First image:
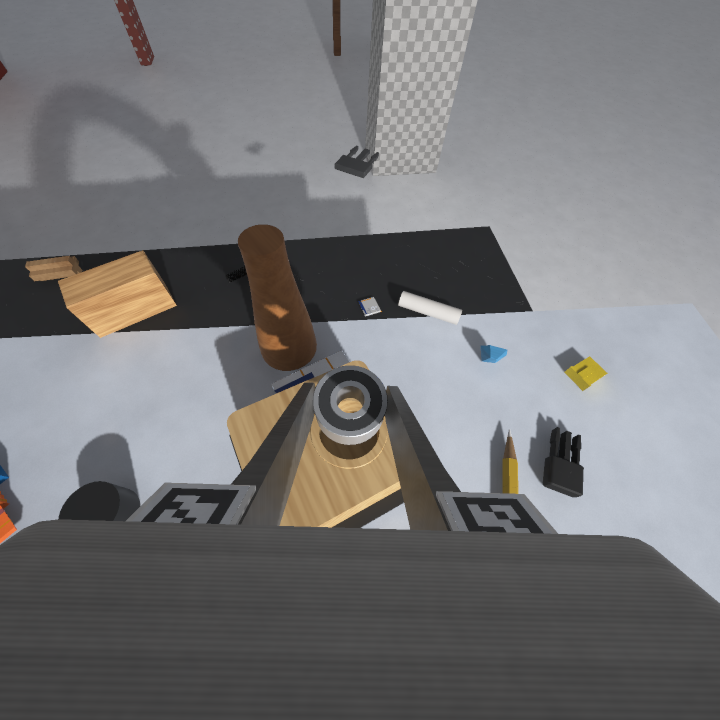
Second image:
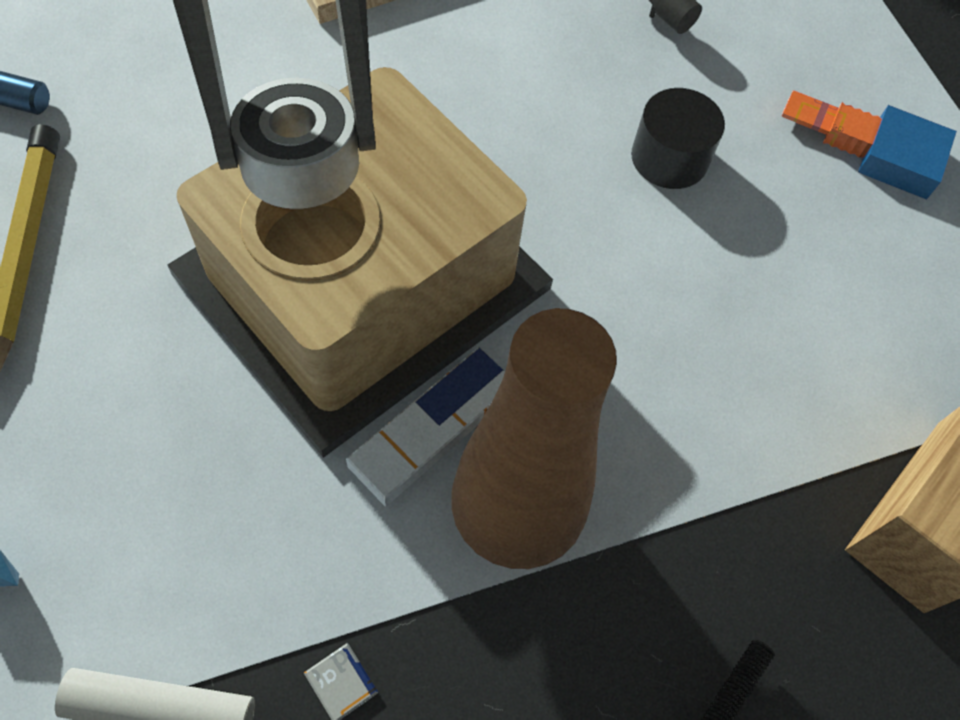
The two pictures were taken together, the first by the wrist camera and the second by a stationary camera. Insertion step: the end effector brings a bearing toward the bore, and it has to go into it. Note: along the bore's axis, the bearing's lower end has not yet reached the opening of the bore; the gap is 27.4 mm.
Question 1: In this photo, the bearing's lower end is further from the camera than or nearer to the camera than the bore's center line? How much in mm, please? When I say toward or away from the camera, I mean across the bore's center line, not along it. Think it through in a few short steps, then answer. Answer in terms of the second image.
The second image: lower end at (300, 163), bore at (310, 218)
The first image: lower end at (350, 410), bore at (349, 428)
Let g be the gap along the axis, d the offset away from the second image's camera, and s the offset to the right in the second image
s ≈ 0.0 mm
In the second image it looks 15.8 mm out along the axis: 0.58 g + 0.82 d = 15.8
In the first image it looks 8.8 mm out along the axis: 0.32 g - 0.95 d - 0.02 s = 8.8
Solving: g = 27.3 mm, d = -0.1 mm
Final answer: 0.1 mm nearer
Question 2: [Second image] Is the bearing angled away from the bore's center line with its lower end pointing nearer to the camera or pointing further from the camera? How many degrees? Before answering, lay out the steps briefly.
Lower end at (300, 163)
10 mm back along its center line: (295, 137)
If it were straight, that would be at (295, 140)
The difference has a component of 2.5 px further from the camera
At about 2.9 px/mm, that's 2.5 / 2.9 = 0.9 mm
Its top leans asin(0.9 / 10) = 5° that way, so its lower end points nearer to the camera
Final answer: 5° nearer
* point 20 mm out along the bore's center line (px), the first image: (349, 415)
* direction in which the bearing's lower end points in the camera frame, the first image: [-0.04, 0.43, 0.90]
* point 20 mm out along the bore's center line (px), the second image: (303, 179)
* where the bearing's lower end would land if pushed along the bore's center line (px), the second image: (310, 219)
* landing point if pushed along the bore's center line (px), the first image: (349, 428)
